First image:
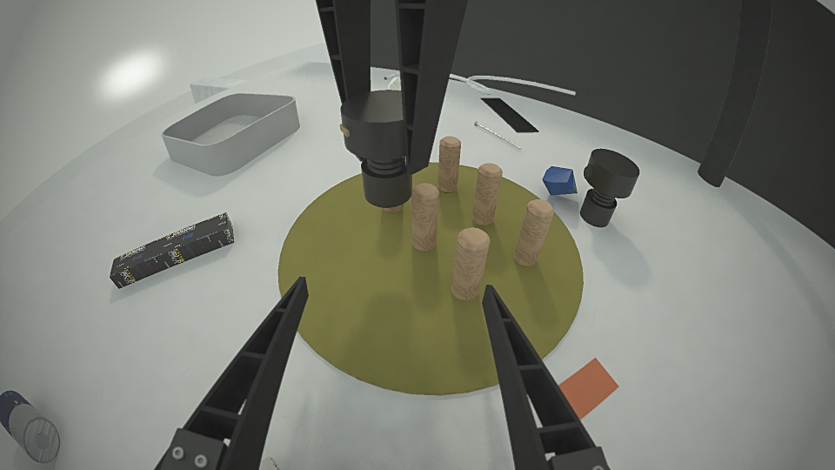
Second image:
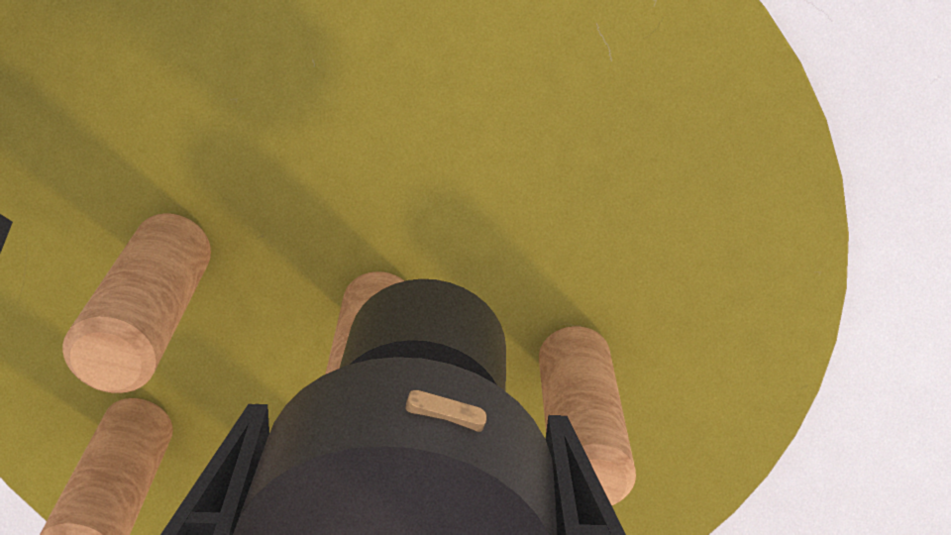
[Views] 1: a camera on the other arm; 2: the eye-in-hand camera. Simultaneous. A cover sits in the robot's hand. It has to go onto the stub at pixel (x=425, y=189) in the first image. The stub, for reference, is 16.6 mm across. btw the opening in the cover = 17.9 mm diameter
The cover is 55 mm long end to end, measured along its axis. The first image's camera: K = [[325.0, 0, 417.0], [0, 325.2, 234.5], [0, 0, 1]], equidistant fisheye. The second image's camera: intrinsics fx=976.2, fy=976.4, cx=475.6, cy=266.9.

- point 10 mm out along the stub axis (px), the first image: [425, 174]

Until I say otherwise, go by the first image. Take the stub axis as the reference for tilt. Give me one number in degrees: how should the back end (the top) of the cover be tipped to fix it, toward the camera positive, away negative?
-2.3°

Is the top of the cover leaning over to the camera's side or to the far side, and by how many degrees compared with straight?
To the camera's side, 2.3 degrees.
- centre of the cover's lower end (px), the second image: [427, 347]
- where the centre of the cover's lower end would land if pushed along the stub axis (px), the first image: [388, 193]
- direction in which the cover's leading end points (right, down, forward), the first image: [-0.01, 0.70, 0.71]
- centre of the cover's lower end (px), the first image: [388, 192]
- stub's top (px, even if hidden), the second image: [359, 425]
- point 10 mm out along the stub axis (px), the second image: [353, 460]
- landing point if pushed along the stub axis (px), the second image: [427, 345]
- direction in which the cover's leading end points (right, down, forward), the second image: [0.03, -0.46, 0.89]
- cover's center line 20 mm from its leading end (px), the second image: [417, 414]

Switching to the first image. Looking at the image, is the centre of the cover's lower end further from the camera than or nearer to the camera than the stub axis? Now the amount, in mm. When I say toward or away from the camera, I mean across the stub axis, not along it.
3.8 mm nearer

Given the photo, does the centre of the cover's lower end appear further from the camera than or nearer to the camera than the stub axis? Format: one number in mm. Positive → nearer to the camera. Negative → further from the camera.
3.8

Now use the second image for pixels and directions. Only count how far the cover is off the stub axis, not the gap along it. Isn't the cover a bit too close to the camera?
Yes

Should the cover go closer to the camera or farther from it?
Farther

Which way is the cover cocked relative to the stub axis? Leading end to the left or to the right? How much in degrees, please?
2.1° right

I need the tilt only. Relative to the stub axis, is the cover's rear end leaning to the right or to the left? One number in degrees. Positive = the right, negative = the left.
-2.1
